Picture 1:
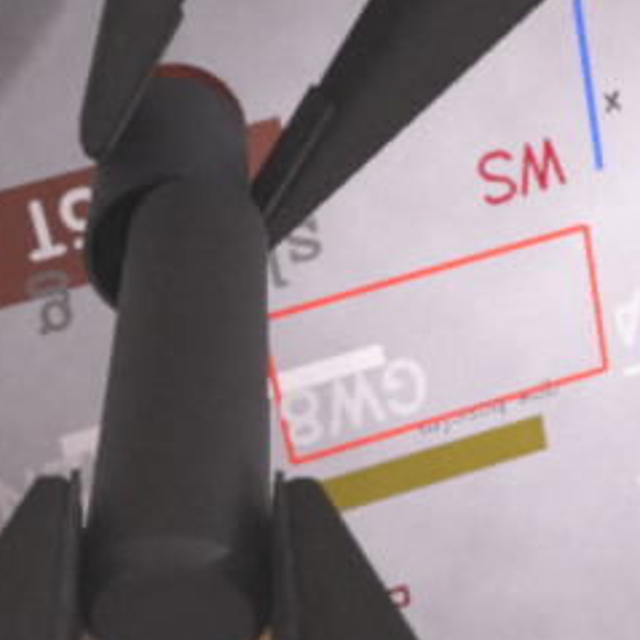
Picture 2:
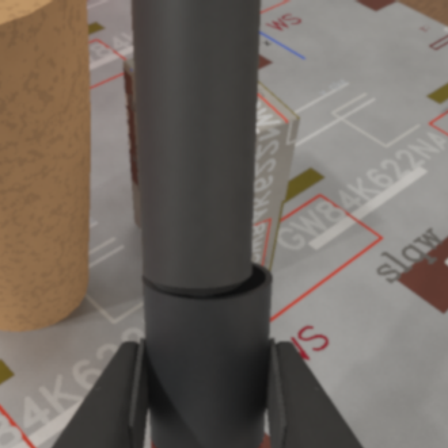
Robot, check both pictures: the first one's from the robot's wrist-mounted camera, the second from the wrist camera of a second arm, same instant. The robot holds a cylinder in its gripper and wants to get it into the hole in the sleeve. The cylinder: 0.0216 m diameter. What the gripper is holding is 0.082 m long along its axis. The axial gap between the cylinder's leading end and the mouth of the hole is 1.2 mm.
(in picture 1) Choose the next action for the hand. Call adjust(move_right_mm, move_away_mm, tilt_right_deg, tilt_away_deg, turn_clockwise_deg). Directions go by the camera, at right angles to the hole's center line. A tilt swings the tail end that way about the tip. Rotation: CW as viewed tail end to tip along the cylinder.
adjust(-4.8, 4.6, 1, -2, 0)
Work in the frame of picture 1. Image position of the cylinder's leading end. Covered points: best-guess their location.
(198, 234)
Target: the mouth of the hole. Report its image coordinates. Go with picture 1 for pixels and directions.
(167, 255)
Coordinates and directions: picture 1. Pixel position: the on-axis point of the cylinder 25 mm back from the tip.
(192, 323)
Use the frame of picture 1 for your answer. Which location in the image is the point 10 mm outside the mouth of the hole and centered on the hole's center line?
(165, 287)
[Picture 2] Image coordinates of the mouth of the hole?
(207, 275)
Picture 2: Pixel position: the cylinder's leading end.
(197, 280)
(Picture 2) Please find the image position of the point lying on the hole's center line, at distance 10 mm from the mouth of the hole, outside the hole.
(207, 228)
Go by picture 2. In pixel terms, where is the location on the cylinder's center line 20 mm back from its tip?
(196, 177)
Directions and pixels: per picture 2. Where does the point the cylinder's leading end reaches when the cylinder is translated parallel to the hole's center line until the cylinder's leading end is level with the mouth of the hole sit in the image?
(197, 286)
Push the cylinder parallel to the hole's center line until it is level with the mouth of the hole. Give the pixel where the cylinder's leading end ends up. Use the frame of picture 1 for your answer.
(198, 230)
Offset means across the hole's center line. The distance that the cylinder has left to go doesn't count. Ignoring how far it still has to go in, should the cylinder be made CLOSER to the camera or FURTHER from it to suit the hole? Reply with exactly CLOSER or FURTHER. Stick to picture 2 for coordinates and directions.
FURTHER
